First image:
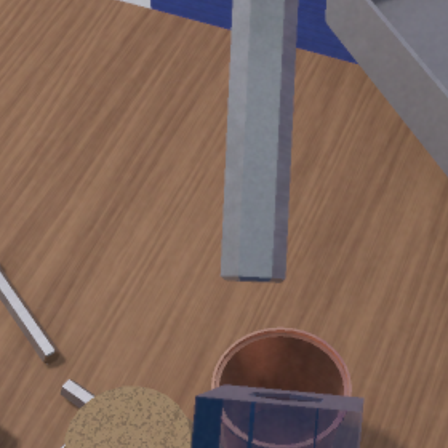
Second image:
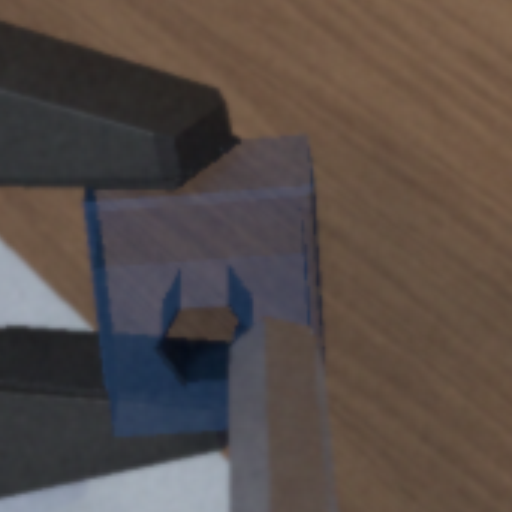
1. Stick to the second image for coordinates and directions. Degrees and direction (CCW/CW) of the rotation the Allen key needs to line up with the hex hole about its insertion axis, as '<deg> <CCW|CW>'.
18.3 CCW
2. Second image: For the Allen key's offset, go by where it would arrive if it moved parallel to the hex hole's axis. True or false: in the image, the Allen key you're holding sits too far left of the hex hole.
False
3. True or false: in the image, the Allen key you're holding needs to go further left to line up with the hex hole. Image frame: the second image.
True
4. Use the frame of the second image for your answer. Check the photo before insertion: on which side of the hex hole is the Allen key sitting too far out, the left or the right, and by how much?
The right, 6 mm
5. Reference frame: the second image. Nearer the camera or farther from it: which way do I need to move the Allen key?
Farther from it.
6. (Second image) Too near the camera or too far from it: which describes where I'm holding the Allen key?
Too near the camera.
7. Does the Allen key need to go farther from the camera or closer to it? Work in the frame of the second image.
Farther from the camera, by 6 mm.
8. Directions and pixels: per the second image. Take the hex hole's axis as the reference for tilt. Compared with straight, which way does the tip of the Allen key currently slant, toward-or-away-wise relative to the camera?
Away from the camera
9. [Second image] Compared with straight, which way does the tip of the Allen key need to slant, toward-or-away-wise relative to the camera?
Toward the camera
